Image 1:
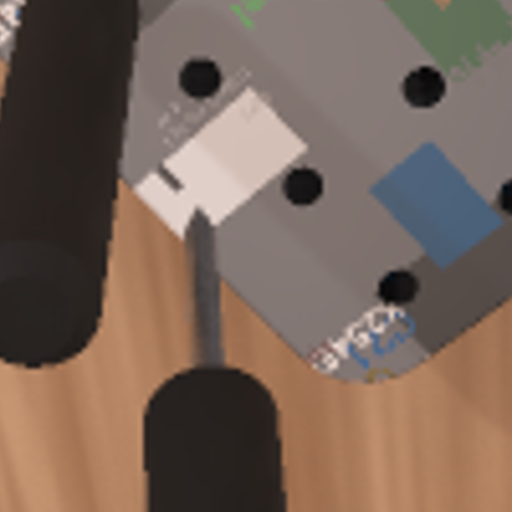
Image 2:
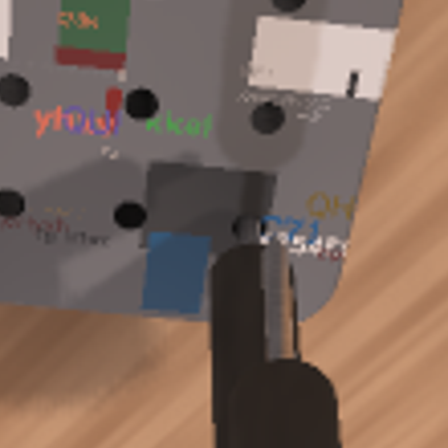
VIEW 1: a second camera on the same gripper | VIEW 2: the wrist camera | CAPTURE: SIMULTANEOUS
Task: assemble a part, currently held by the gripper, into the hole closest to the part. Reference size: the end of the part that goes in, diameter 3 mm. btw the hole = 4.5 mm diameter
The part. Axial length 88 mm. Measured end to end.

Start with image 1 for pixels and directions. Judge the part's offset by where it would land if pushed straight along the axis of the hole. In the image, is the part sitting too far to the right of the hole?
Yes
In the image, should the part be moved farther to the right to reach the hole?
No
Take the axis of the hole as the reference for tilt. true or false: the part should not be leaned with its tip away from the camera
false
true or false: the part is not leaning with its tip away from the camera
true
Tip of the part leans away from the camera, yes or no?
No
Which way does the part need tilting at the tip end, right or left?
Right
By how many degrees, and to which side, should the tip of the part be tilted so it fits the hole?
4° to the right
